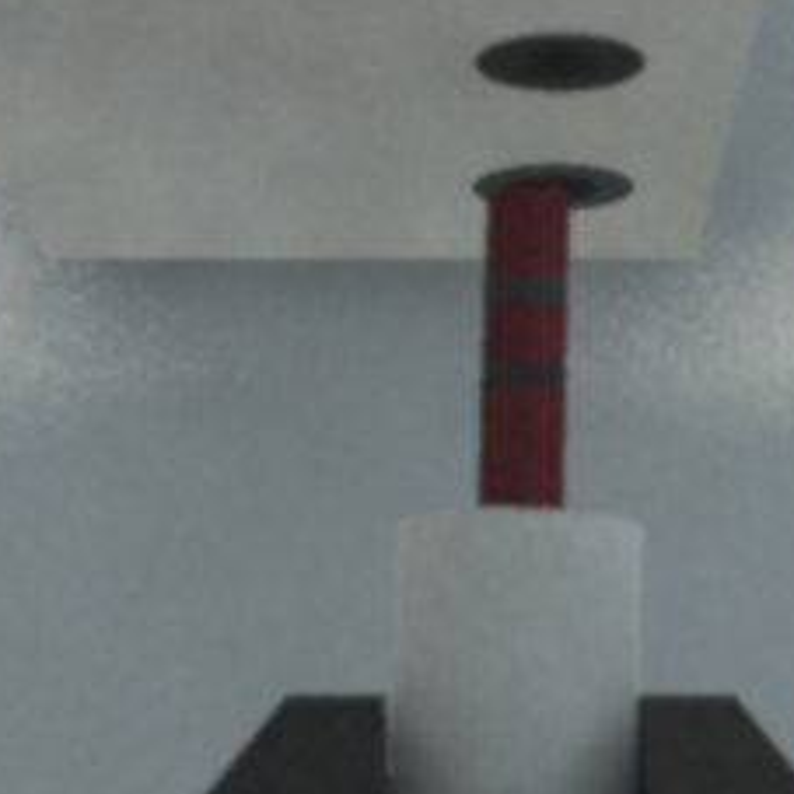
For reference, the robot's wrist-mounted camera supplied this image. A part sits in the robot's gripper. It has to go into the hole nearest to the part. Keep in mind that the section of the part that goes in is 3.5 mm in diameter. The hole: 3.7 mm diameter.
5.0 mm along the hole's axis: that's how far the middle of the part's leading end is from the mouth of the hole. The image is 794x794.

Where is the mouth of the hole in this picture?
[560, 62]
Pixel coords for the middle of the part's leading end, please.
[528, 187]
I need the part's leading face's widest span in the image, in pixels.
58 px
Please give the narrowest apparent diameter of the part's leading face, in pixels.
16 px
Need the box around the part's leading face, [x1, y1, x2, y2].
[499, 179, 557, 195]
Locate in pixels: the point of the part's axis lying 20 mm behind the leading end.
[516, 680]
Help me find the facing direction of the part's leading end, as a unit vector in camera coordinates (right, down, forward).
[0.03, -0.95, 0.30]
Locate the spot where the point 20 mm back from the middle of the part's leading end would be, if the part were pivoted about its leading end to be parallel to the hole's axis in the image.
[529, 679]
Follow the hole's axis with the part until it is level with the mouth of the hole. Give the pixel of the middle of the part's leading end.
[528, 74]
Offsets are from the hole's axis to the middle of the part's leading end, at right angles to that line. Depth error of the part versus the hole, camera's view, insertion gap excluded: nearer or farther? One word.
farther
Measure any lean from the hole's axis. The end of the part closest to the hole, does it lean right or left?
It leans right.
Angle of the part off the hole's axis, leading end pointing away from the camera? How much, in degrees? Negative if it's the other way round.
-1.3
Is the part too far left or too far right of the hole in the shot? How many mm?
Left, 1 mm
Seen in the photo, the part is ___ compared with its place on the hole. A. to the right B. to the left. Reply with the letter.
B
